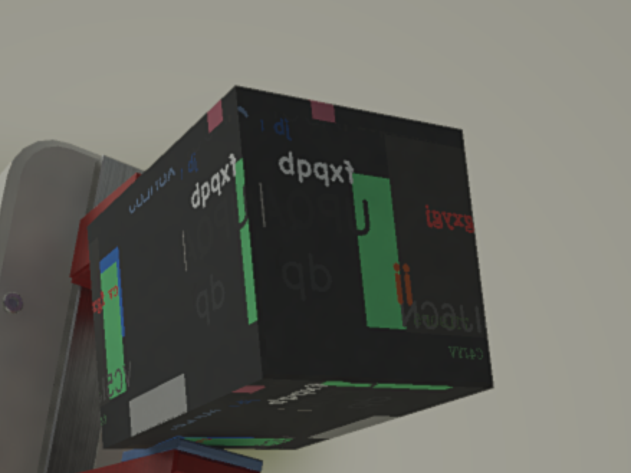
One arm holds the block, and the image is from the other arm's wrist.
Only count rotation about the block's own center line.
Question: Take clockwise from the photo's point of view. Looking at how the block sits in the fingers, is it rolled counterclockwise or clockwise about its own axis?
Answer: Counterclockwise
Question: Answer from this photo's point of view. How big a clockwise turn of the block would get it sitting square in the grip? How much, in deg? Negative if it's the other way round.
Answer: +14
